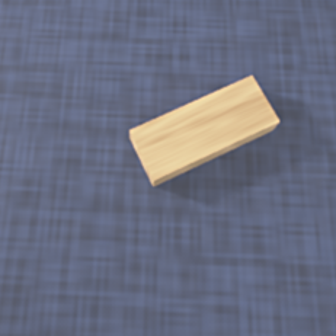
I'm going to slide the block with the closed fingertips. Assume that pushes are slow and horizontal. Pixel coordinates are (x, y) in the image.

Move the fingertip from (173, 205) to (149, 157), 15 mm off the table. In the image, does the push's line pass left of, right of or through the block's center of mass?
Left of it

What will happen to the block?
It slides, and turns clockwise by about 20° (seen from above).
